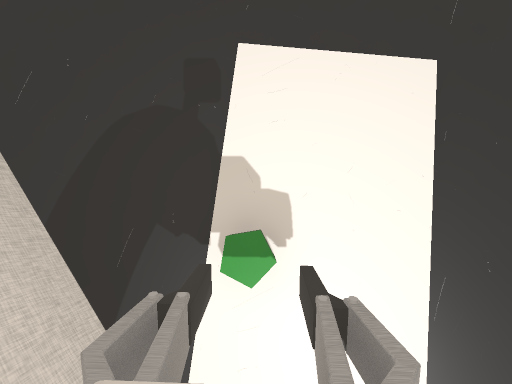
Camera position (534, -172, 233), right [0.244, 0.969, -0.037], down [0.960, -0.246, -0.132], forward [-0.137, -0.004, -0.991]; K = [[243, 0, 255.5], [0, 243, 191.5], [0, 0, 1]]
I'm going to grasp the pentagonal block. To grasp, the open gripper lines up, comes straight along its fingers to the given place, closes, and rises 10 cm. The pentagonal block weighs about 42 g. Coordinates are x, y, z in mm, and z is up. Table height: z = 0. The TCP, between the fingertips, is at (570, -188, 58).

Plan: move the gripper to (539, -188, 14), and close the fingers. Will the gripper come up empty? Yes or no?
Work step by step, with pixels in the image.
Open fingertips: (215, 234) and (284, 234)
Their height above the table: 14 mm
Way in: clear.
The fingers overlap it by 23 mm from their tips.
Width at the pads: 40 mm
Once gripped, the pads press on it about 20° from head-on.
Weight: about 42 g
Center of mass: (248, 254)
The pads can hold that.
Answer: No

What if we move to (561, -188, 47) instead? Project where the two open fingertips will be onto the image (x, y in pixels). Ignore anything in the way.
(212, 264) and (294, 266)

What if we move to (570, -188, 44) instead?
(215, 275) and (296, 276)

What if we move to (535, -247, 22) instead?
(146, 245) and (216, 246)

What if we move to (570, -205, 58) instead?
(188, 285) and (275, 287)
